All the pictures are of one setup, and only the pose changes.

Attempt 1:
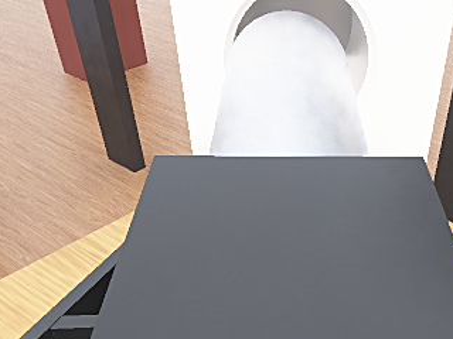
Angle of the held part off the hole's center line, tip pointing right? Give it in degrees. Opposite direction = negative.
3
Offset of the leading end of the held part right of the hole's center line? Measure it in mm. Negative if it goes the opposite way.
-3.9
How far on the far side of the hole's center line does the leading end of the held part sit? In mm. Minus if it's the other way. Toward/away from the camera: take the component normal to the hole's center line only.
0.9
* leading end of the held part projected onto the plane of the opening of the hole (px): [287, 71]

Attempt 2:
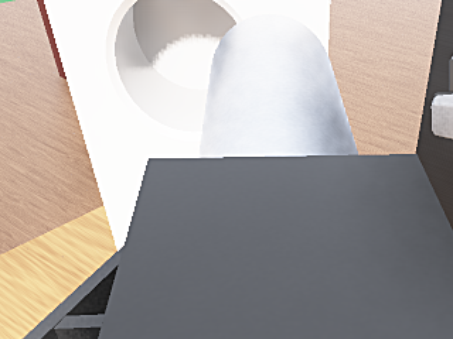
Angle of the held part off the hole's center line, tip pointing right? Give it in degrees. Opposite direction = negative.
0
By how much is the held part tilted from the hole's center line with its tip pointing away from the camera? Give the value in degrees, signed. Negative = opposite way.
0
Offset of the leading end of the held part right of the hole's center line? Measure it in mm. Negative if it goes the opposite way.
22.7
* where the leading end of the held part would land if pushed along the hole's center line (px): [270, 67]

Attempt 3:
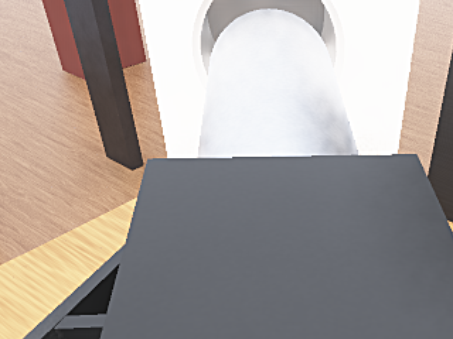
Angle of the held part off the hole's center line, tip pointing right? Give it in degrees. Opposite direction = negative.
0
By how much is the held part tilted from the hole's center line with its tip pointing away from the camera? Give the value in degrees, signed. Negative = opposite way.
0
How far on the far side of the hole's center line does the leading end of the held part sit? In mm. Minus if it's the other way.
2.4
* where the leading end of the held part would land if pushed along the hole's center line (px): [270, 64]

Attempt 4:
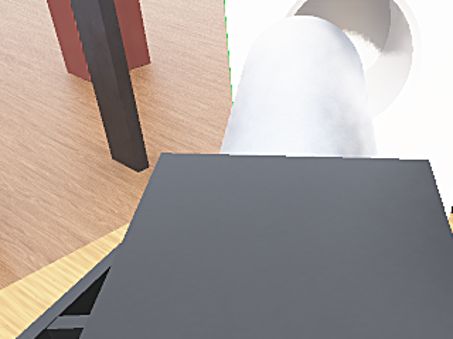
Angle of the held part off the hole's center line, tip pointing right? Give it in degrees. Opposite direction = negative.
5
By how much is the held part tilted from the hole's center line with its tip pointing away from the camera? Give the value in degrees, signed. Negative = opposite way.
2
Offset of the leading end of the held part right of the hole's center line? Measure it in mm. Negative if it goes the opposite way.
-12.4
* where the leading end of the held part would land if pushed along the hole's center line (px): [301, 71]

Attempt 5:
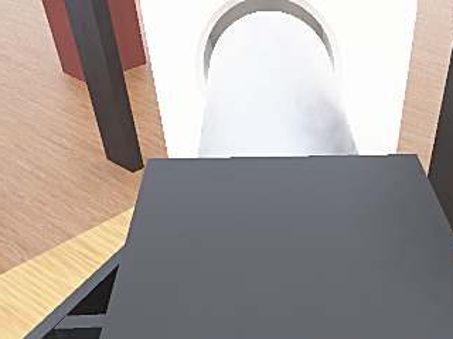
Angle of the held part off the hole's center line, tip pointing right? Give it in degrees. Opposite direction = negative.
0
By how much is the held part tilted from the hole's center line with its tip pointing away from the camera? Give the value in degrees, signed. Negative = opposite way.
0
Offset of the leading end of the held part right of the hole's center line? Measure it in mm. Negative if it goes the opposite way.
0.2
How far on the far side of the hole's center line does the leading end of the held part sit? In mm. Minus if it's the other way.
-2.7
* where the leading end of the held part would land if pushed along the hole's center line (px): [269, 64]

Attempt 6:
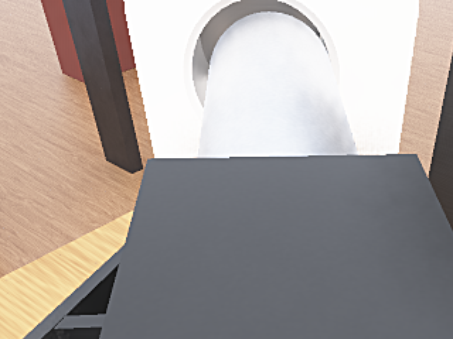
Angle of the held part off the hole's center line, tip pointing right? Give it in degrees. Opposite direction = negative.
0
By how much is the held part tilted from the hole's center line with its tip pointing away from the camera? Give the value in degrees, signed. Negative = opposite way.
0
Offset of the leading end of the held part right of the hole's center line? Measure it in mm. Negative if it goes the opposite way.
2.1
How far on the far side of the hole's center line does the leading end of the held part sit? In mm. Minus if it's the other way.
-0.5
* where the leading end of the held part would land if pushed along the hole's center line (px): [270, 78]

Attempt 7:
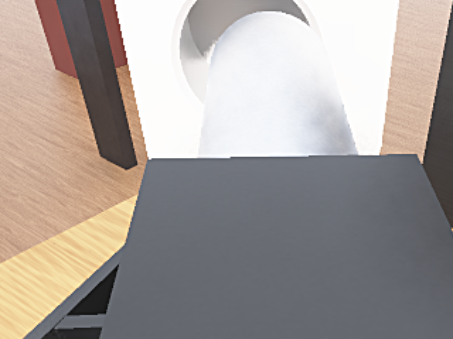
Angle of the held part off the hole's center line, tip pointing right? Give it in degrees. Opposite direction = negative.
1
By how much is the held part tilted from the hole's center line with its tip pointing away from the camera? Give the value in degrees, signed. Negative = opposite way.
0
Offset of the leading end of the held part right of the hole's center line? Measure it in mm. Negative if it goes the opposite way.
5.4
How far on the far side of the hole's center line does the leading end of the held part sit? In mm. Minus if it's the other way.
1.6
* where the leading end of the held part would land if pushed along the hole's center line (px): [269, 66]

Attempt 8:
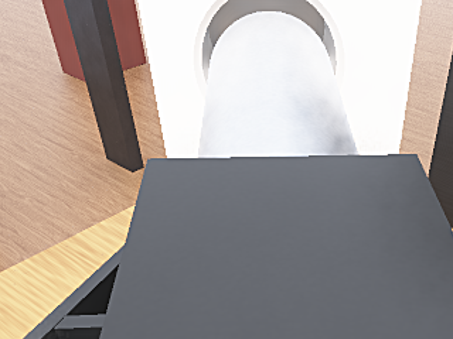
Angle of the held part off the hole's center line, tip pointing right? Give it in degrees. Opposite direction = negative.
0
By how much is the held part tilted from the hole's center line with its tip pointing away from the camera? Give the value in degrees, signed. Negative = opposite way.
0
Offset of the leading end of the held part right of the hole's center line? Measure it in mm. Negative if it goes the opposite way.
0.0
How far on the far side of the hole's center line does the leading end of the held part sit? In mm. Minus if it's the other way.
0.0
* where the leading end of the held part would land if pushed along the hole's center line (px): [270, 68]
